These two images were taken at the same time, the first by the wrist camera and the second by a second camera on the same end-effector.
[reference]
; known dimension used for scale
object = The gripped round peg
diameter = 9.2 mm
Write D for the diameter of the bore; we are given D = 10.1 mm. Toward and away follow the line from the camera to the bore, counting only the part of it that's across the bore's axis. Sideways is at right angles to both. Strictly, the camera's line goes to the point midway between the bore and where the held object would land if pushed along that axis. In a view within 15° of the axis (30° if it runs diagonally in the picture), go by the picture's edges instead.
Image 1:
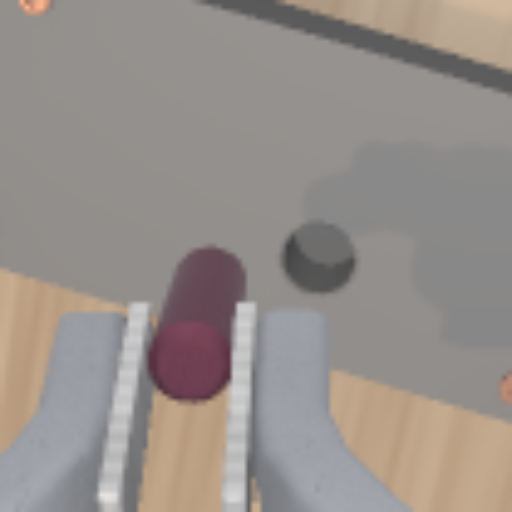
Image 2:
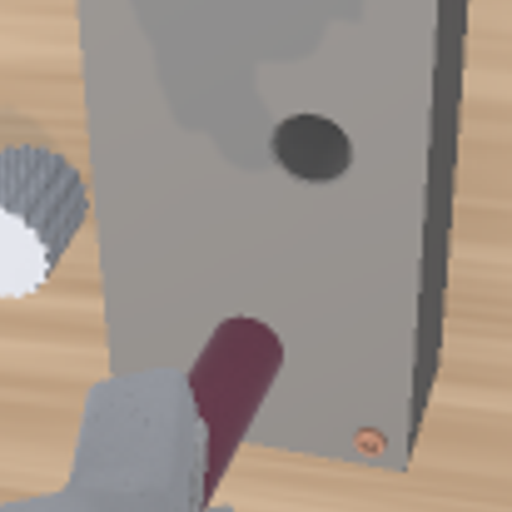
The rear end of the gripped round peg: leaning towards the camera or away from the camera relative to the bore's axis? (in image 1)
Towards
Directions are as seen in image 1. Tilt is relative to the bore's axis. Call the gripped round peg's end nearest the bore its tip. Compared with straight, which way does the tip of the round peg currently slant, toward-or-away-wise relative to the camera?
Away from the camera
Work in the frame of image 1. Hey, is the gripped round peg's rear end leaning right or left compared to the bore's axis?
Right
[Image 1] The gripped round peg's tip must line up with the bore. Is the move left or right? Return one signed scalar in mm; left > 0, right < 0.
-12
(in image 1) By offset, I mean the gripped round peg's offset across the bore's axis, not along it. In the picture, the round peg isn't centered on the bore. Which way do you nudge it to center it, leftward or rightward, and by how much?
Rightward, 12 mm
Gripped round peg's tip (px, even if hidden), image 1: (210, 280)
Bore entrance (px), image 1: (318, 260)
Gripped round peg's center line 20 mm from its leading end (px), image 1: (199, 326)
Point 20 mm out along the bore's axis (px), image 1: (303, 299)
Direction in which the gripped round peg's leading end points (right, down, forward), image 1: [0.00, -0.33, 0.94]
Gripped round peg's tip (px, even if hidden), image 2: (250, 344)
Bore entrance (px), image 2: (311, 150)
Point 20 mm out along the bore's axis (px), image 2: (269, 238)
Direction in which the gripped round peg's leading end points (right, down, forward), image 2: [0.29, -0.62, 0.73]
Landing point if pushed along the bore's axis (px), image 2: (305, 224)
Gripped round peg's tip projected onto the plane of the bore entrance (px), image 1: (240, 231)
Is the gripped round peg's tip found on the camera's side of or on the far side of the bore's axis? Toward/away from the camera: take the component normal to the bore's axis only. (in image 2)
Far side
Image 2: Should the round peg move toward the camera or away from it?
toward
